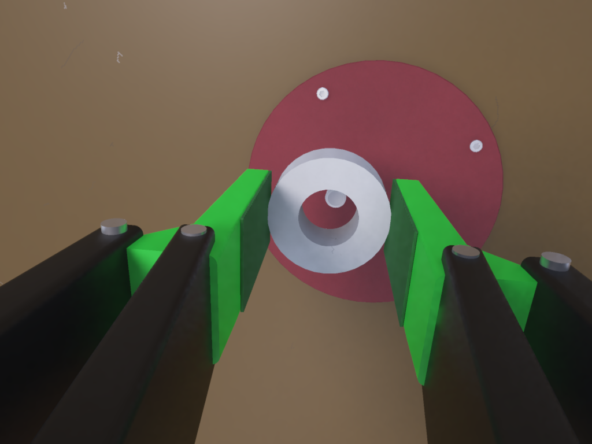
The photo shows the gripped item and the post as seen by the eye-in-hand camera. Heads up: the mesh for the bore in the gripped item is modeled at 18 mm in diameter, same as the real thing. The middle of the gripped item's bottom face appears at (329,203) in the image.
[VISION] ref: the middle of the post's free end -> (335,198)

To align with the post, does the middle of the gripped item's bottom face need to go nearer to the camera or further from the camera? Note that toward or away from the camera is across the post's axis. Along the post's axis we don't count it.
Further
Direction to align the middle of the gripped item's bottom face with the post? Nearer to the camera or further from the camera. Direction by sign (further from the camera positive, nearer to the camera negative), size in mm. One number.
3.1
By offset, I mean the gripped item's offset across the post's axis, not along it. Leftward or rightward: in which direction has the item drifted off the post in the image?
Leftward
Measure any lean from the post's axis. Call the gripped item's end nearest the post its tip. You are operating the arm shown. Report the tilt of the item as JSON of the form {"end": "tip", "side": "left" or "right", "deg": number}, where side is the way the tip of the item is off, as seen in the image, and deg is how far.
{"end": "tip", "side": "left", "deg": 4}
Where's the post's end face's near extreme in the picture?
(337,191)
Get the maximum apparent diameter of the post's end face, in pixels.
15
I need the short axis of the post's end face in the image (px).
14
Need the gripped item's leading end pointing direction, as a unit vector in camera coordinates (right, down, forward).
[0.10, -0.36, 0.93]
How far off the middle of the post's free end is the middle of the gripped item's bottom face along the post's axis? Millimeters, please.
15.9 mm
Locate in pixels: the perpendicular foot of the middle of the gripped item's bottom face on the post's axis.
(331,213)
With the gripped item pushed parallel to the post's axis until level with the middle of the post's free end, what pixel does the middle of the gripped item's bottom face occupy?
(333,189)
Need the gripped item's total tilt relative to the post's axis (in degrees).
4
